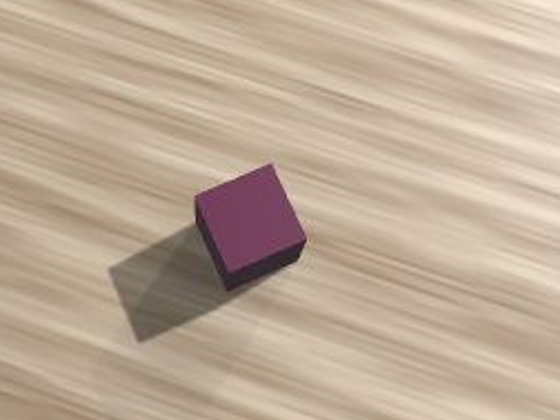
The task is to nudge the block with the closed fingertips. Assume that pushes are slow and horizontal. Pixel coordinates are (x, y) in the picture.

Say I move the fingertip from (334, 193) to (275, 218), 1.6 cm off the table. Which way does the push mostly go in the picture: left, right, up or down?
left

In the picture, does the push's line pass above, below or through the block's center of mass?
Through it

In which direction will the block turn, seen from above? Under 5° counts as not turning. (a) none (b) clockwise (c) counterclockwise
a
